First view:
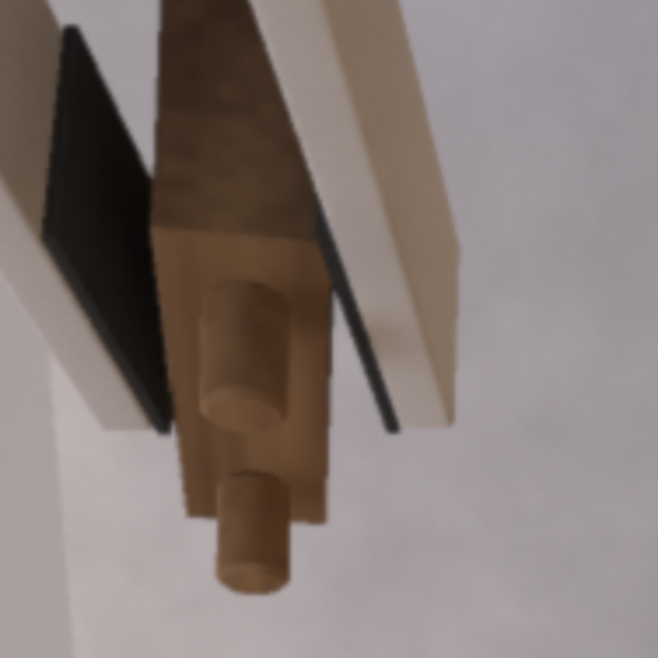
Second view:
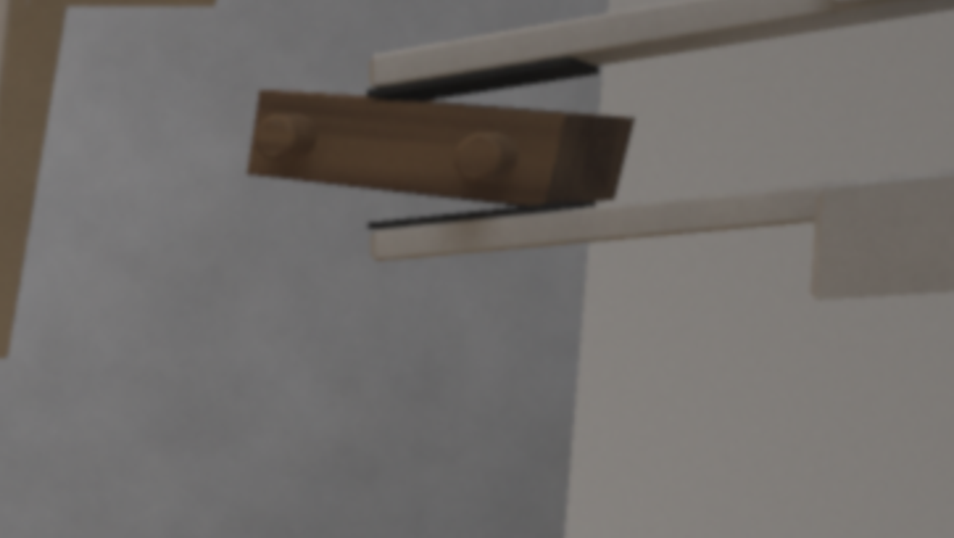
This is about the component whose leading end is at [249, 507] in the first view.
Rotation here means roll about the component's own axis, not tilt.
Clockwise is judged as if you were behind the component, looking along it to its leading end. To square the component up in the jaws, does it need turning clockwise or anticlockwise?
Clockwise
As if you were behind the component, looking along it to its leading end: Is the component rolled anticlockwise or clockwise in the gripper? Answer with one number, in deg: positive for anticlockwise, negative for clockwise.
+13
